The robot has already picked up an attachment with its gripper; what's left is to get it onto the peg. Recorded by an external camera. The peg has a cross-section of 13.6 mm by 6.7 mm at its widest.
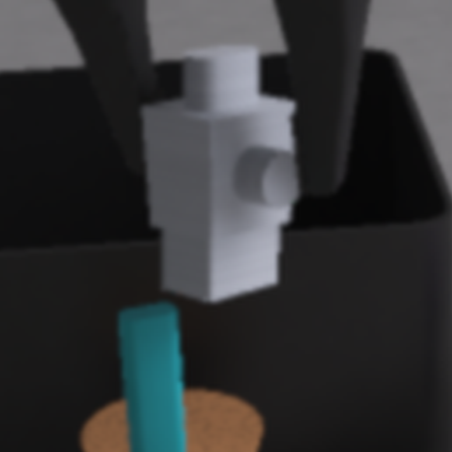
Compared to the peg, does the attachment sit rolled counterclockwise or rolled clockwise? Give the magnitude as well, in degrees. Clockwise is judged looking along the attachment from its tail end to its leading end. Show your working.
Across its leading end, its midline runs from [196, 278] to [245, 292]
Matched to the peg, that would run from [210, 276] to [230, 295]
So it's rolled about 28° counterclockwise
=> 28 degrees counterclockwise

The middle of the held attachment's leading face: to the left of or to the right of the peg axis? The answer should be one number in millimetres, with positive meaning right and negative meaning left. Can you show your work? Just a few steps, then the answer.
Leading end at [220, 285], peg at [147, 311]
Gap along the axis ≈ 3.5 mm
Pushed straight on, it lands at [221, 299]
Its miss has a component of 74.7 px right
Scale that way ≈ 4.29 px/mm
Offset = 74.7 / 4.29 = 17.4 mm
=> +17.4

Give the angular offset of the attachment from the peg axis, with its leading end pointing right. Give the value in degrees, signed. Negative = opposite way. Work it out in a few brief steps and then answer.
Leading end at [220, 285]
50 mm back along its center line: [220, 75]
If it were straight, that would be at [207, 82]
The difference has a component of 14.1 px right
At about 4.41 px/mm, that's 14.1 / 4.41 = 3.2 mm
Its tail end leans asin(3.2 / 50) = 4° that way, so its leading end points left
=> -4

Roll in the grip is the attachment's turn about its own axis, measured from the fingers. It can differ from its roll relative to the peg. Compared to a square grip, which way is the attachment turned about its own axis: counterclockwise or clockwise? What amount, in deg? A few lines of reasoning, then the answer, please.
Across its leading end, its midline runs from [196, 278] to [245, 292]
Square in the fingers, that would run from [189, 281] to [252, 289]
So it's rolled about 20° clockwise
=> 20 degrees clockwise

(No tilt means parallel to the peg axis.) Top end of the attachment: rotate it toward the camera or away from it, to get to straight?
Toward

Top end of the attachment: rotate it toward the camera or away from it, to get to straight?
Toward

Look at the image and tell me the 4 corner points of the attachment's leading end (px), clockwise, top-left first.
[160, 288], [230, 269], [279, 282], [209, 302]

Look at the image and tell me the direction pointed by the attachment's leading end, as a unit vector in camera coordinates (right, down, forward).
[-0.01, 0.98, 0.22]

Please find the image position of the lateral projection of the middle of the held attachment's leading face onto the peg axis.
[146, 298]
